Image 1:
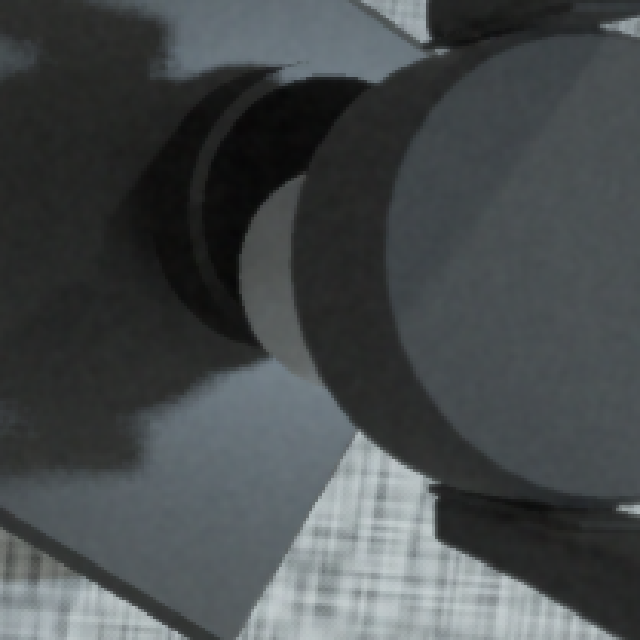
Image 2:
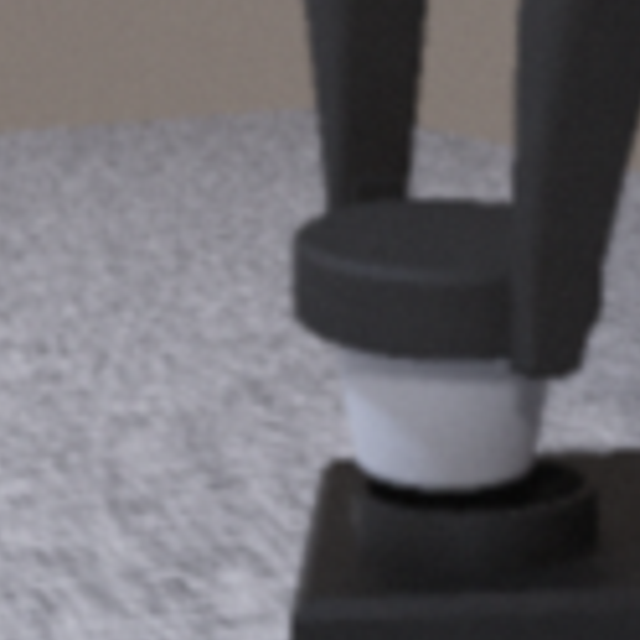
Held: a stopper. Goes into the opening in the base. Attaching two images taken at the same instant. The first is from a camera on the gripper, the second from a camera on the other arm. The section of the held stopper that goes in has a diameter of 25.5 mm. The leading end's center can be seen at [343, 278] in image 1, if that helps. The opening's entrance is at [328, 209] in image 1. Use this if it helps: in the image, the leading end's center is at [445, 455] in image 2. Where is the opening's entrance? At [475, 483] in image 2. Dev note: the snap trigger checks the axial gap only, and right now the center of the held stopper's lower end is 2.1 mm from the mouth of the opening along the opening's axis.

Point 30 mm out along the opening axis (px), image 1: [615, 214]
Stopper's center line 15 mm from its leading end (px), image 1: [471, 270]
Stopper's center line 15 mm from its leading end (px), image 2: [447, 332]
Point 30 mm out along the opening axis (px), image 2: [466, 222]
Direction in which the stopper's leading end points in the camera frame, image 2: [-0.01, 0.92, 0.40]
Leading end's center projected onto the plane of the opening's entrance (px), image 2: [446, 472]
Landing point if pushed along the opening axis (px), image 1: [328, 276]

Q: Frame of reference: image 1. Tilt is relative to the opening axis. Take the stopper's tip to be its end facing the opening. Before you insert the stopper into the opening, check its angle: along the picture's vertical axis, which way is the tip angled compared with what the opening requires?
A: Down

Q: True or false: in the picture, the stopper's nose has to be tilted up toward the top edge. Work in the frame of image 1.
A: True

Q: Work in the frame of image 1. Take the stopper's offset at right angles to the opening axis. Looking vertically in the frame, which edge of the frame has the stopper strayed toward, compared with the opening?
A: The bottom edge

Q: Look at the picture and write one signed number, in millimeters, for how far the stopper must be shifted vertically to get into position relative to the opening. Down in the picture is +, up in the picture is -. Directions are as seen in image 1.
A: -6 mm

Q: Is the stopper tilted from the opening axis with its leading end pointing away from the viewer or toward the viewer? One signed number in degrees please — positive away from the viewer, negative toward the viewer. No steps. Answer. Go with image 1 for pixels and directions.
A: 0

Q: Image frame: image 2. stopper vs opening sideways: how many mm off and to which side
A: 3 mm, left

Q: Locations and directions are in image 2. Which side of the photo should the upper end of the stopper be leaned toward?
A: The left.

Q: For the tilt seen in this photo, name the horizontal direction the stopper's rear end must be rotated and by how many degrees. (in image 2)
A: Left, 3°
